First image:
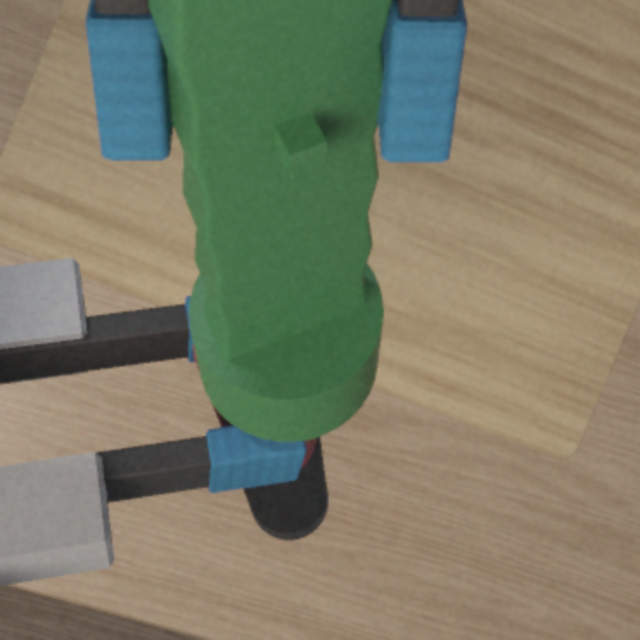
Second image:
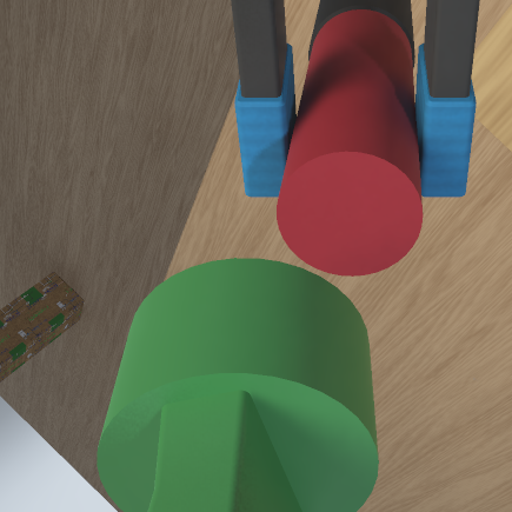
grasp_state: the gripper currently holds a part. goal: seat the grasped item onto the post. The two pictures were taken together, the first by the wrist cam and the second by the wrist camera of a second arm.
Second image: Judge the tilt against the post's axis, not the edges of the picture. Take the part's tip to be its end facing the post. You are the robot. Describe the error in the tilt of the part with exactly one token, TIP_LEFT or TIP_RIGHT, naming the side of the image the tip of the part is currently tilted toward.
TIP_LEFT
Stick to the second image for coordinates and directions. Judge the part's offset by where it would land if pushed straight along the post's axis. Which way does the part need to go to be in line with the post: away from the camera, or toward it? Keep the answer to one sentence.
It needs to go toward the camera.
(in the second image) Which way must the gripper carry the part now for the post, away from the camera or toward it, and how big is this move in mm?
Toward the camera, 7.6 mm.
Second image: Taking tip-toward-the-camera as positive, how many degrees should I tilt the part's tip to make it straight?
-2 degrees
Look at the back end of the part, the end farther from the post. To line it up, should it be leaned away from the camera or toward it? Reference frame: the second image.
Toward it
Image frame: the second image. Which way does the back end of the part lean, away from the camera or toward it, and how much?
Away from the camera, 2 degrees.
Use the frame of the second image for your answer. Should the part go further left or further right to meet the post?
right
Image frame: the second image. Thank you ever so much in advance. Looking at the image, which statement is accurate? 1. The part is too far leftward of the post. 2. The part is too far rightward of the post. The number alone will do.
1
